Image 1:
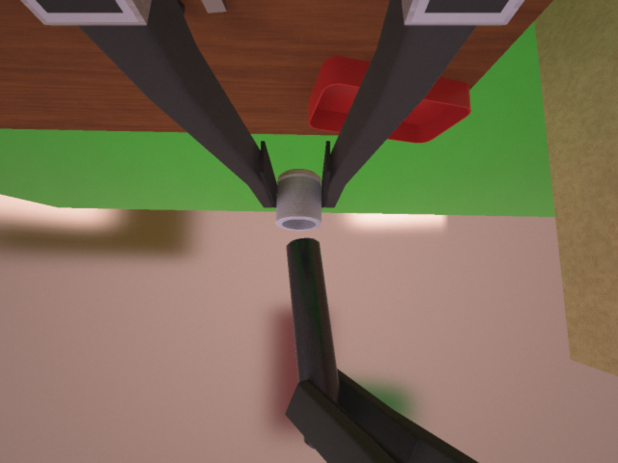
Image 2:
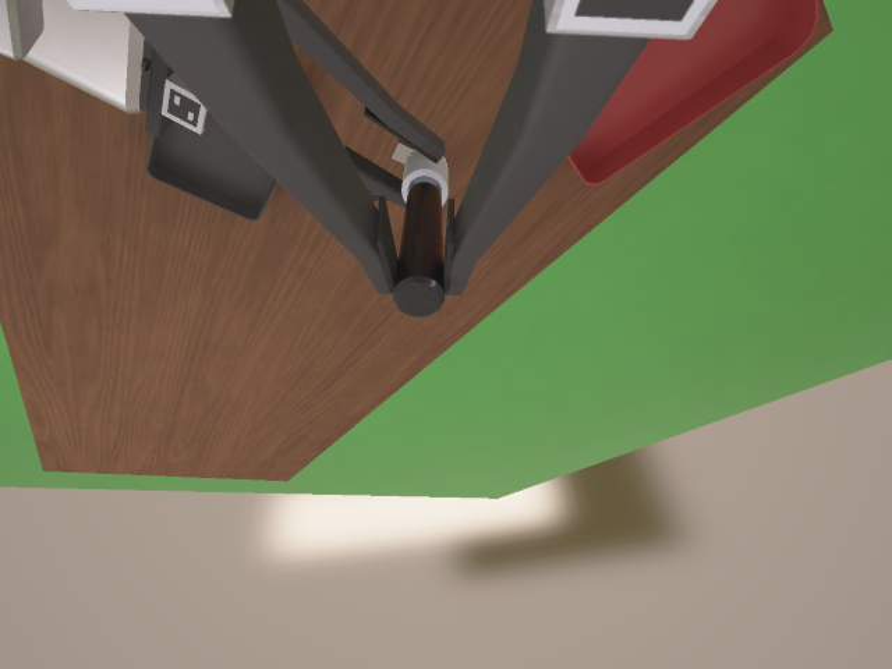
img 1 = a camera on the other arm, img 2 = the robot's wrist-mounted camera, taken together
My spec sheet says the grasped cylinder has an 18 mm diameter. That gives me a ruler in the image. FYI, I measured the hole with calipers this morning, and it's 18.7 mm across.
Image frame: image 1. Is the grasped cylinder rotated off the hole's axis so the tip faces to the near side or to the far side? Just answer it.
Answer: Far side

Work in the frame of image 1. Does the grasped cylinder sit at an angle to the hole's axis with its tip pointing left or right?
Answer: Left

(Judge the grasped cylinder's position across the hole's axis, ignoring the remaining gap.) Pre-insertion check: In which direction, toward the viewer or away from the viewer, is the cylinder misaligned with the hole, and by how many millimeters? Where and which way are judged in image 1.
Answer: Toward the viewer, 1.3 mm

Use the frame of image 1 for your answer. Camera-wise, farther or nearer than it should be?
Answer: Nearer
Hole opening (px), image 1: (298, 224)
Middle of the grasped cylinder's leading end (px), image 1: (302, 242)
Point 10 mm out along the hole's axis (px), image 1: (298, 242)
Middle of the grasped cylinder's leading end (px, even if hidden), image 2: (424, 198)
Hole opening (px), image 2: (424, 192)
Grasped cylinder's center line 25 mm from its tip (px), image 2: (423, 219)
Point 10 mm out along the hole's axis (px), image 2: (424, 202)
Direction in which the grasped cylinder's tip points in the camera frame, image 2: [-0.02, -0.67, 0.74]
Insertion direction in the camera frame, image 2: [-0.01, -0.76, 0.65]
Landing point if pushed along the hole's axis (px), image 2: (425, 188)
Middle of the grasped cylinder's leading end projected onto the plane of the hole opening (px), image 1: (302, 223)
